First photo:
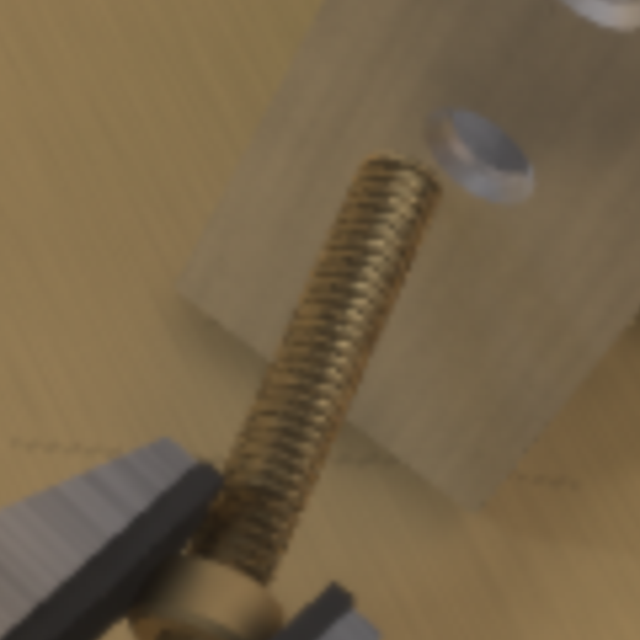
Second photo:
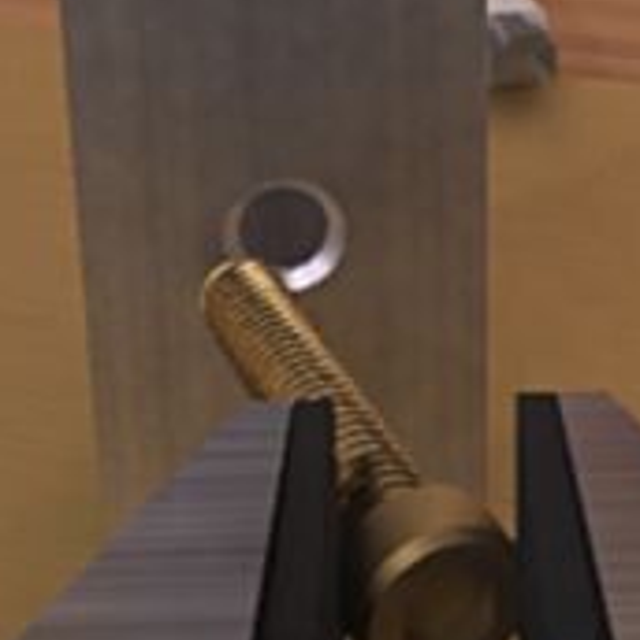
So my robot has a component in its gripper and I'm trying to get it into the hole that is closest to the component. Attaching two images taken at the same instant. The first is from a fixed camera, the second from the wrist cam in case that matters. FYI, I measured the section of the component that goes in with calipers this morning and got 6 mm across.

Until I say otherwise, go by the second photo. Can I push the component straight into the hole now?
Not yet. Swing the component's rear end 14.6° to the left, pivoting on its leading end. Shift the component 3.3 mm to the right and 3.1 mm toward the viewer. Then slide it straight in.
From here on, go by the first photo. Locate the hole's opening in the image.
(478, 156)
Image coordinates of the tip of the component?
(402, 175)
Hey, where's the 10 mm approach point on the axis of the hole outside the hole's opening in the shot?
(391, 259)
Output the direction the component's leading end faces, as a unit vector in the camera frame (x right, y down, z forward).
[0.44, -0.85, 0.31]
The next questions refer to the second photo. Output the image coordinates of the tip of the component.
(240, 295)
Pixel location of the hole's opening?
(284, 235)
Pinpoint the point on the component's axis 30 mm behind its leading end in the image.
(393, 531)
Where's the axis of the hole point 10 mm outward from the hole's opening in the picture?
(290, 296)
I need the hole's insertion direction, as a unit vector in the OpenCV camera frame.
[-0.13, -0.29, 0.95]
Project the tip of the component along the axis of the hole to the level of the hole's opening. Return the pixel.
(240, 279)
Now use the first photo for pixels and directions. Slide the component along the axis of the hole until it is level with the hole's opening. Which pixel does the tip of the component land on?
(425, 149)
